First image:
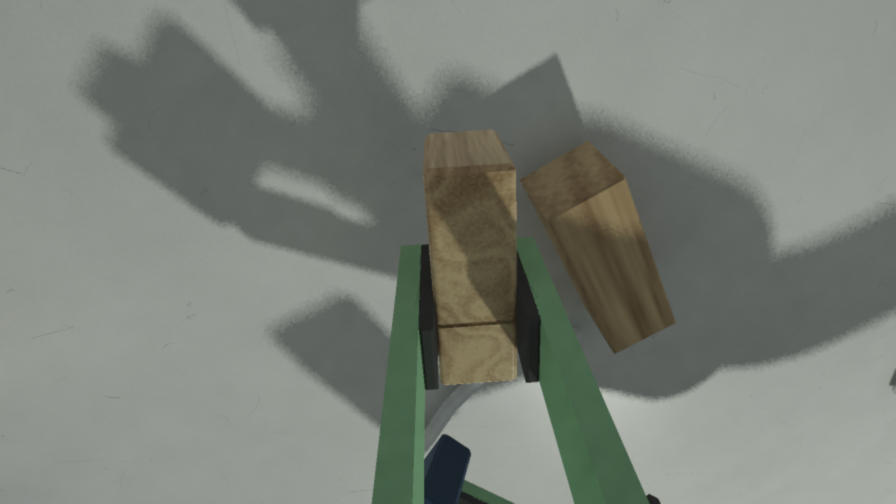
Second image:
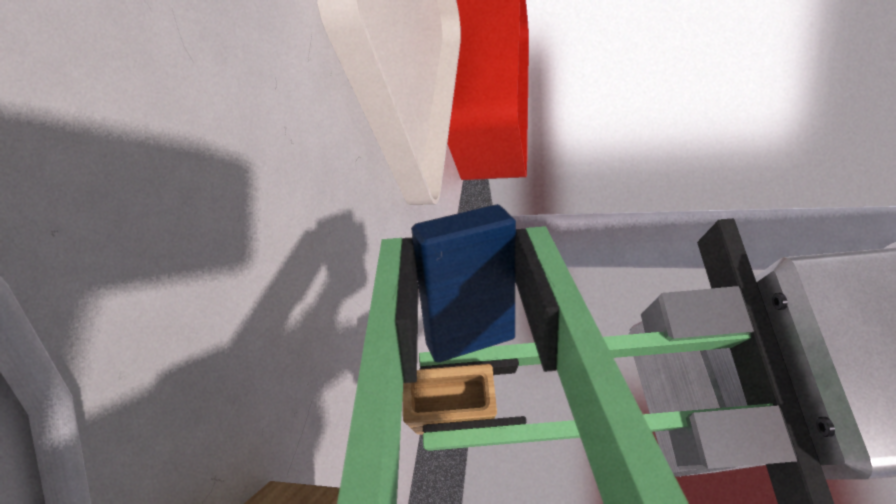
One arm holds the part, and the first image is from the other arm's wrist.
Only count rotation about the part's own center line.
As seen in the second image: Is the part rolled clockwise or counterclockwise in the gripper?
Counterclockwise
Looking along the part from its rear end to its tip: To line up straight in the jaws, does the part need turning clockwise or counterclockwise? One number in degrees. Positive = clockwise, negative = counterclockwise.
17.0
